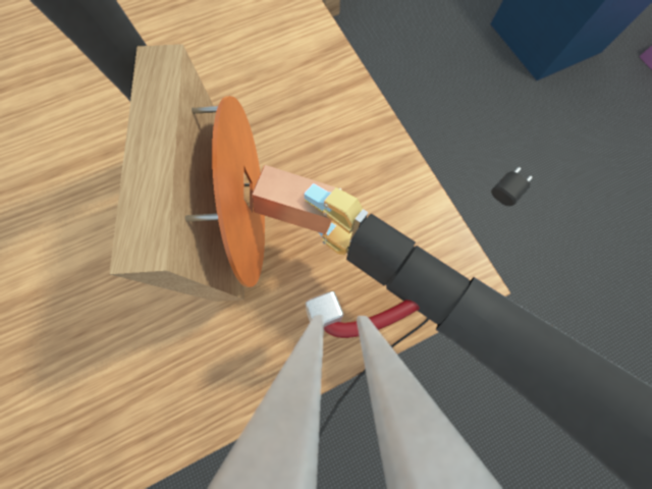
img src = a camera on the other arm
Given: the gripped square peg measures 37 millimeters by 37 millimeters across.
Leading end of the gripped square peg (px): [258, 189]
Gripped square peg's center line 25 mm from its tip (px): [281, 196]
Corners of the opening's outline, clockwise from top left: [244, 165], [252, 182], [252, 213], [244, 199]
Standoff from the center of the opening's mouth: 10.8 mm
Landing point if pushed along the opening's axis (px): [248, 189]
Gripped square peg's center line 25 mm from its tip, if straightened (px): [282, 187]
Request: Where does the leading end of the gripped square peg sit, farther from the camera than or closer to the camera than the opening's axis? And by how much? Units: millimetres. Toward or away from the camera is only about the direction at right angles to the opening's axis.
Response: Unclear from this view: somewhere between 16.0 mm closer and 5.0 mm farther. I'd look again from closer, or from another side.
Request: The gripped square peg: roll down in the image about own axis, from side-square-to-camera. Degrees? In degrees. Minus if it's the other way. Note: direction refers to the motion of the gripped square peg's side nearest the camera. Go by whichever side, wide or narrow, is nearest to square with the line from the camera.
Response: -30.2
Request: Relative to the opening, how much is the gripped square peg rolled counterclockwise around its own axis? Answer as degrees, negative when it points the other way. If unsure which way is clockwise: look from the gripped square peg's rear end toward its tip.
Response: -7.8
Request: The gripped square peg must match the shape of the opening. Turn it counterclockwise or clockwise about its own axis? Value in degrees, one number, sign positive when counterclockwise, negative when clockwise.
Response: +7.8
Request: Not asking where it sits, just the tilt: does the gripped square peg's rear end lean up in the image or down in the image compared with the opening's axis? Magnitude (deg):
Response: 20.9° down
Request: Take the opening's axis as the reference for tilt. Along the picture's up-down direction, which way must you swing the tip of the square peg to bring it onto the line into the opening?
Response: Downward
